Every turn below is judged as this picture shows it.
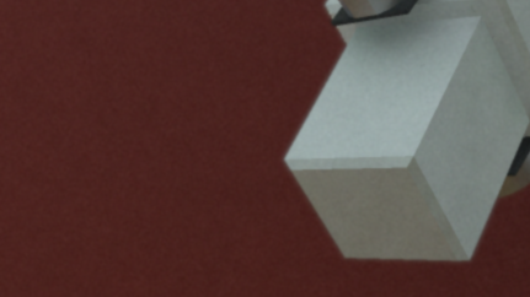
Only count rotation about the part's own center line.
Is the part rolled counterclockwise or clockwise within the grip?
Clockwise
